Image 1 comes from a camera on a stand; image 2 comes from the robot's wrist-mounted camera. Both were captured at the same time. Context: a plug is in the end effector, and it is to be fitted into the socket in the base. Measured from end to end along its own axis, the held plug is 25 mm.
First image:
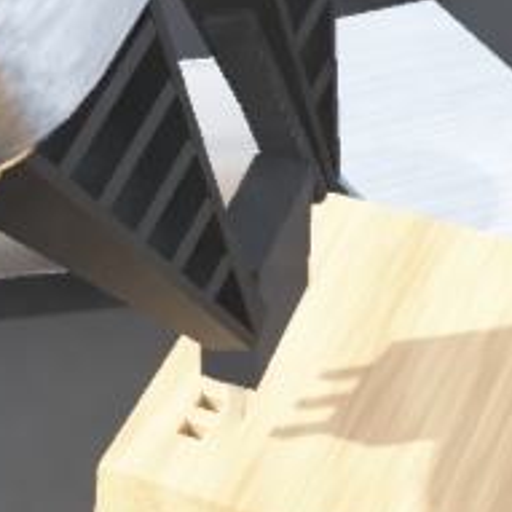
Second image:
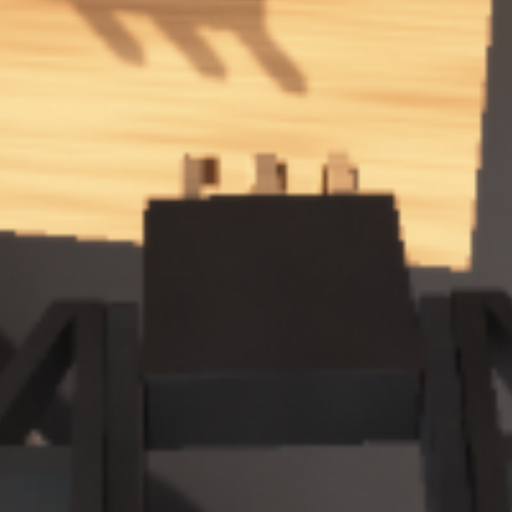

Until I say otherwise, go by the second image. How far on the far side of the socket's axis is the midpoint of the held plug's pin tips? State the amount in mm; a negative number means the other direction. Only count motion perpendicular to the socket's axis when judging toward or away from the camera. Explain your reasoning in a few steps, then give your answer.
The second image: tip at [264, 162], socket at [268, 177]
The first image: tip at [253, 381], socket at [211, 401]
Let g be the gap along the axis, d the offset away from the second image's camera, and s the offset to the right in the second image
s ≈ -0.5 mm
In the second image it looks -0.9 mm out along the axis: 0.57 g + 0.82 d = -0.9
In the first image it looks 4.2 mm across the axis (right is positive): -0.89 d - 0.45 s = 4.2
Solving: g = 4.8 mm, d = -4.5 mm
So: -4.5
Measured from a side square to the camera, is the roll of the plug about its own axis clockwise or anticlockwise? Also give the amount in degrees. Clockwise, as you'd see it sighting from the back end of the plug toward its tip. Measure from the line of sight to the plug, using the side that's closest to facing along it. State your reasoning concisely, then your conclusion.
Across its tip, its midline runs from [180, 164] to [348, 160]
Square to the camera, that would run from [181, 168] to [348, 156]
So it's rolled about 4° clockwise
So: clockwise, 4 degrees
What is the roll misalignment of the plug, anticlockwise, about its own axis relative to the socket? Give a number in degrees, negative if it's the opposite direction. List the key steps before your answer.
Across its tip, its midline runs from [180, 164] to [348, 160]
Matched to the socket, that would run from [180, 164] to [348, 160]
So it's rolled about 0°
So: 0
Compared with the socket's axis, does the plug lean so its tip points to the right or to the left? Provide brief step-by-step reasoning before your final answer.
Tip at [264, 162]
20 mm back along its center line: [278, 351]
If it were straight, that would be at [221, 345]
The difference has a component of 57.4 px to the right
At about 16.55 px/mm, that's 57.4 / 16.55 = 3.5 mm
Its back end leans asin(3.5 / 20) = 10° that way, so its tip points to the left
So: left
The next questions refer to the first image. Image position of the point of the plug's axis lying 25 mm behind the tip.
[257, 212]
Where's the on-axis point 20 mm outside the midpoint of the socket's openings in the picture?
[226, 252]
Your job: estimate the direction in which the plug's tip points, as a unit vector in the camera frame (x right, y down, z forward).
[0.13, 0.72, 0.68]
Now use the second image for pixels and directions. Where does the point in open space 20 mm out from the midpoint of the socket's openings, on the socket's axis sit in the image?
[228, 351]
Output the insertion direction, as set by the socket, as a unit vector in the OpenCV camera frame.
[0.13, -0.56, 0.82]
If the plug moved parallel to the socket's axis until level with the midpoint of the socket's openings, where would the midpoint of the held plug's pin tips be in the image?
[273, 126]
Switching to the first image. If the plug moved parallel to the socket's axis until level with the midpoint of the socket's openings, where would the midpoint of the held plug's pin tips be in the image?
[250, 415]
